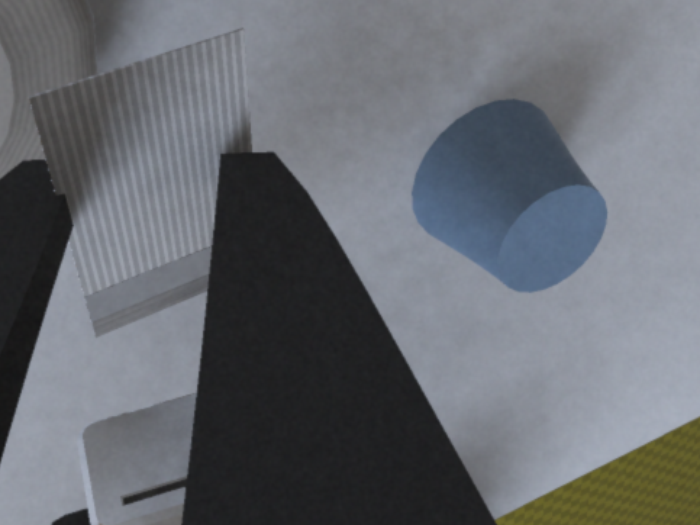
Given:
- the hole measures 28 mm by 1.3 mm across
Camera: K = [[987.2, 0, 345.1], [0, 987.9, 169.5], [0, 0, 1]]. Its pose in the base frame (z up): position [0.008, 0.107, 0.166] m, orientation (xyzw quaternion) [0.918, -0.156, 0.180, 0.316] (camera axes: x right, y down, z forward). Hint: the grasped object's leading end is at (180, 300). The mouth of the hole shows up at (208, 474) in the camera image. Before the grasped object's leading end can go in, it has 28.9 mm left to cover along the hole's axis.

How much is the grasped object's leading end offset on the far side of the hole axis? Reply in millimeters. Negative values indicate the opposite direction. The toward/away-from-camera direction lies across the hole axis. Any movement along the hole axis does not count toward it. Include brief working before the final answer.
Tip at (180, 300), hole at (208, 474)
Gap along the axis ≈ 28.9 mm
Pushed straight in, it lands at (200, 414)
Its miss has a component of 60.0 px away from the camera
Scale that way ≈ 4.94 px/mm
Offset = 60.0 / 4.94 = 12.1 mm
Answer: 12.1
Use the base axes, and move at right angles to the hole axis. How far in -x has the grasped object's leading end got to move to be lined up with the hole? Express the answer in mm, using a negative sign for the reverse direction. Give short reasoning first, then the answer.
Move right ≈ -0.5 mm, along [0.97, -0.15, 0.19]
Move away from the camera ≈ -12.1 mm, along [0.19, 0.03, -0.98]
x: -0.5 × 0.97 + -12.1 × 0.19 = -2.8 mm
Answer: 2.8
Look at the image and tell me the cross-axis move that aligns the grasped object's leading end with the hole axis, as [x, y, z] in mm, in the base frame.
[-2.9, -0.3, 11.8]
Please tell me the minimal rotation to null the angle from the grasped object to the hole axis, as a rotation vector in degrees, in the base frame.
[-6, 1, -1]
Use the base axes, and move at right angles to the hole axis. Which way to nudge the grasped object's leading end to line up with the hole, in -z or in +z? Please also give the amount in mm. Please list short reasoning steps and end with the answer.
Move right ≈ -0.5 mm, along [0.97, -0.15, 0.19]
Move away from the camera ≈ -12.1 mm, along [0.19, 0.03, -0.98]
z: -0.5 × 0.19 + -12.1 × -0.98 = 11.8 mm
Answer: +z, 11.8 mm
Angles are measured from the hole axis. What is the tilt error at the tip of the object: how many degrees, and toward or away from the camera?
6° away from the camera
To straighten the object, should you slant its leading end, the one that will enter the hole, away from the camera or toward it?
toward
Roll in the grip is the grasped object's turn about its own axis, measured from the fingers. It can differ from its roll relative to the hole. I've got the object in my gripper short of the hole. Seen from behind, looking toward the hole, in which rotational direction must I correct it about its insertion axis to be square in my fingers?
Clockwise
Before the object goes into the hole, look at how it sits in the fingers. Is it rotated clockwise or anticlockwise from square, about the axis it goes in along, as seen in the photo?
It's rotated anticlockwise from square.
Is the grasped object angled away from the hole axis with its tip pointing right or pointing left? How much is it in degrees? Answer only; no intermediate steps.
left, 1°
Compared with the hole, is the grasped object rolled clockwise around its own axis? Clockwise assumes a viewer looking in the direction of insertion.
no
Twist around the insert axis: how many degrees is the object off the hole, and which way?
10°, counterclockwise
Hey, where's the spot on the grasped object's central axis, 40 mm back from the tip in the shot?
(148, 109)
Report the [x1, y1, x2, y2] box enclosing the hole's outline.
[122, 446, 290, 504]
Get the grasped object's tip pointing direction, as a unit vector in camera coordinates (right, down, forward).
[-0.02, 0.70, 0.72]
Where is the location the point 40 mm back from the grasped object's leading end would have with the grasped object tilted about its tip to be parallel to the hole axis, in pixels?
(141, 88)
